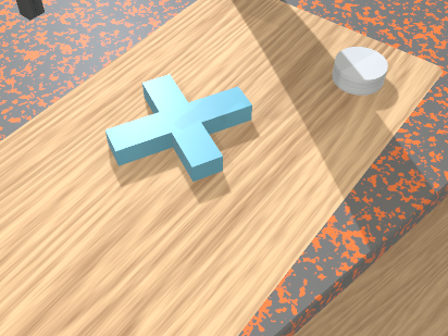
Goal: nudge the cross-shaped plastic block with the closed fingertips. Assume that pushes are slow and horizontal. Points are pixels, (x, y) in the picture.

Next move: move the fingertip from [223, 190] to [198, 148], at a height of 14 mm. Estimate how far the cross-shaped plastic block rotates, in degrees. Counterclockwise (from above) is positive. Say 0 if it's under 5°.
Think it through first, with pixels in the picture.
In the picture, it goes mostly up.
The center of mass is at [180, 124].
The push's line passes through the center of mass.
Pushing up, through the center of mass, slides it with almost no turn.
Answer: 0
